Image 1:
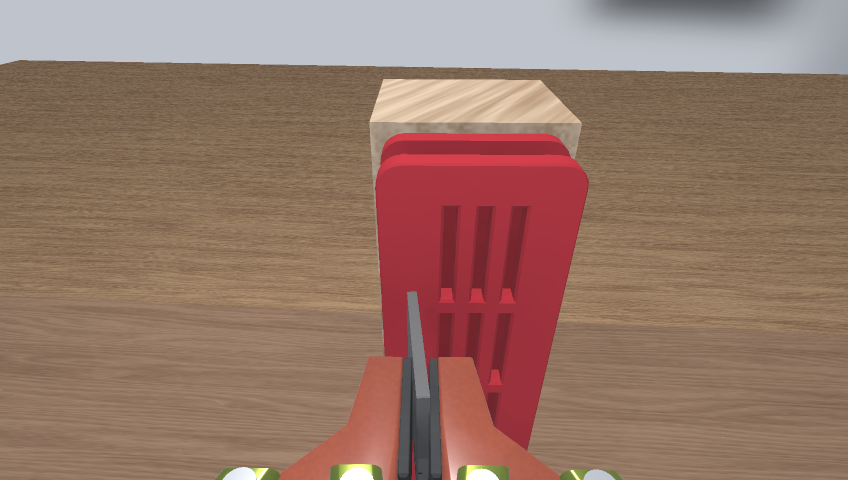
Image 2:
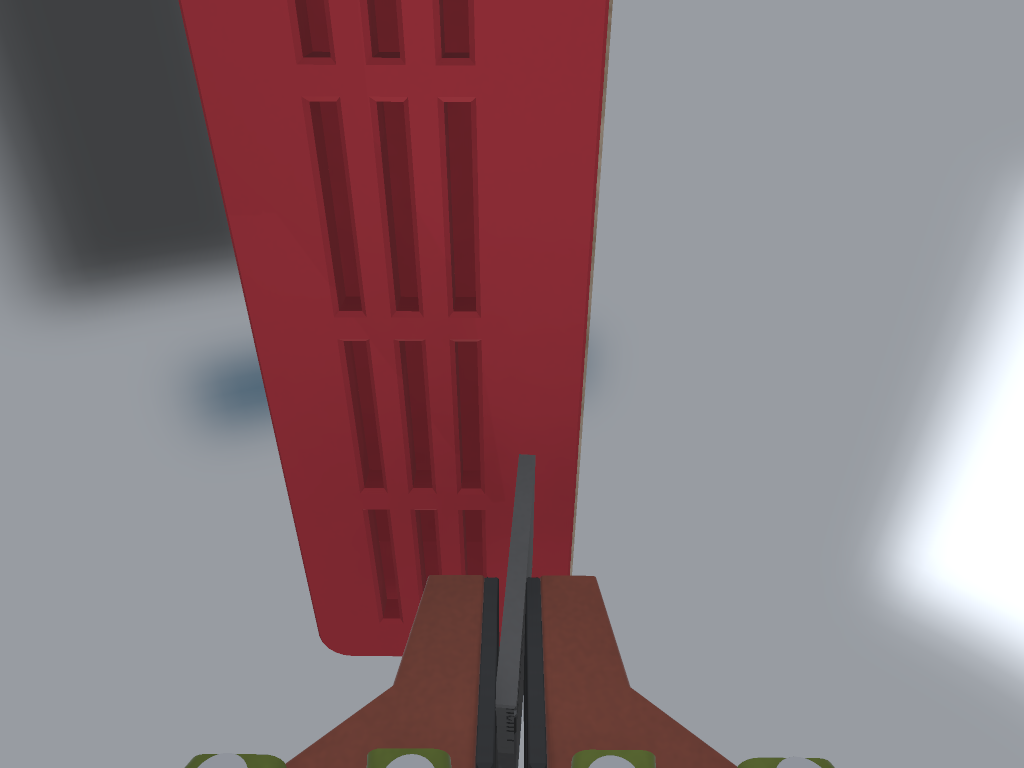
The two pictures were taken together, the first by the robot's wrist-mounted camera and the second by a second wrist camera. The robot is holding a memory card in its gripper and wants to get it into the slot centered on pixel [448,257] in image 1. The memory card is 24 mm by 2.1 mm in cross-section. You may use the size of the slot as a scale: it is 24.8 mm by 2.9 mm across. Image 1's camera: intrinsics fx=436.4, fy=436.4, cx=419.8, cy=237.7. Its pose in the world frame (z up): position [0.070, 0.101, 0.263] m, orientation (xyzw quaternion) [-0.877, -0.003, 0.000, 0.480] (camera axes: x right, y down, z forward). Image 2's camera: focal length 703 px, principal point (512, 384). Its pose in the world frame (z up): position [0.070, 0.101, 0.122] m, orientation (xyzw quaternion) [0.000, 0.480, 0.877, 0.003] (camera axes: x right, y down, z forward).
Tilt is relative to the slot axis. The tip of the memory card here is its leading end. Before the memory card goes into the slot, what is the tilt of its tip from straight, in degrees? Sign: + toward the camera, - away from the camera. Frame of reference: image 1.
-9°

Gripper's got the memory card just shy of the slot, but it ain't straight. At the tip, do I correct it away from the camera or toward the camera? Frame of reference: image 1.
Toward

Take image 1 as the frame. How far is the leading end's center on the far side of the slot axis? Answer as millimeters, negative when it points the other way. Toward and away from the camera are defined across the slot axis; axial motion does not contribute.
18

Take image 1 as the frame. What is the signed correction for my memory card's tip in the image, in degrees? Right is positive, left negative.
5°

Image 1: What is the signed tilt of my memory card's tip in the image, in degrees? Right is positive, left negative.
-5°

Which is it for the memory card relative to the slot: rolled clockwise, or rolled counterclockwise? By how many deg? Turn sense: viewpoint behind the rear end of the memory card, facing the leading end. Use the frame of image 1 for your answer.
0°
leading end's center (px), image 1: (412, 336)
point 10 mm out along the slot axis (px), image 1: (451, 286)
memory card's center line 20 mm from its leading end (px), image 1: (418, 400)
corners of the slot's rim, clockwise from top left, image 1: (444, 208), (458, 208), (452, 301), (440, 301)
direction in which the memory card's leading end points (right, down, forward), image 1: [-0.07, -0.39, 0.92]
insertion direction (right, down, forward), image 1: [0.00, -0.54, 0.84]
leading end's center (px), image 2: (526, 512)
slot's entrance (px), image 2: (473, 570)
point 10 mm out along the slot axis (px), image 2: (470, 622)
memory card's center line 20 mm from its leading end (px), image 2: (515, 648)
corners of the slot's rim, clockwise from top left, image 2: (462, 512), (481, 512), (484, 622), (467, 621)
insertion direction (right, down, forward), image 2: [0.00, -0.54, 0.84]
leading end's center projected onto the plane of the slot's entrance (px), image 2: (525, 484)
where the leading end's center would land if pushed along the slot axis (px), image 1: (412, 318)
